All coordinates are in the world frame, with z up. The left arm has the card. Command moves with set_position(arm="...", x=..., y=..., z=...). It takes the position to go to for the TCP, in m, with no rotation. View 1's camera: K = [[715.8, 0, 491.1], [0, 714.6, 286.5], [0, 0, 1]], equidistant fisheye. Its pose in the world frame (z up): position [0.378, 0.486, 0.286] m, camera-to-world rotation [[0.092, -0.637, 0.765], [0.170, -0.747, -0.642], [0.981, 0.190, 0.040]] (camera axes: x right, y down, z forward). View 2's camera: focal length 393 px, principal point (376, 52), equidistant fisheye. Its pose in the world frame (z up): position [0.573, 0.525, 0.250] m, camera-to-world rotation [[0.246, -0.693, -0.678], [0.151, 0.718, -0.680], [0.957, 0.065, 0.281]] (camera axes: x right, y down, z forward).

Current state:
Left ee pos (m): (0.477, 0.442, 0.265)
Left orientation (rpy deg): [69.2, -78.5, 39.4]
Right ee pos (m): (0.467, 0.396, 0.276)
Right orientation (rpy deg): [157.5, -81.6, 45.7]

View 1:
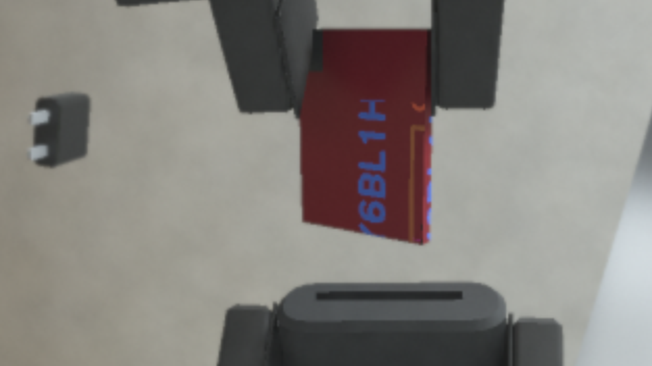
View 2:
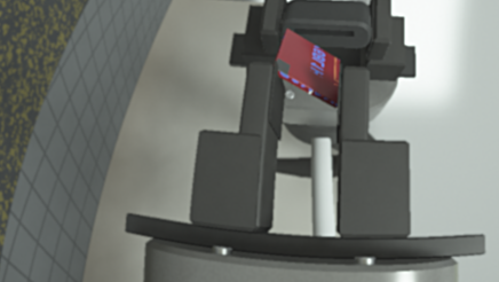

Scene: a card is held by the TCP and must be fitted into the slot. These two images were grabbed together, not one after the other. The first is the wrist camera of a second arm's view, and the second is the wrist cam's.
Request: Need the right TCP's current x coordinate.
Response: 0.467 m
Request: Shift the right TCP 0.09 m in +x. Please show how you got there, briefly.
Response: Now at (0.467, 0.396, 0.276)
Move by (0.090, 0.000, 0.000)
x: 0.467 + 0.090 = 0.557
y: 0.396 + 0.000 = 0.396
z: 0.276 + 0.000 = 0.276
=> set_position(arm="right", x=0.557, y=0.396, z=0.276)
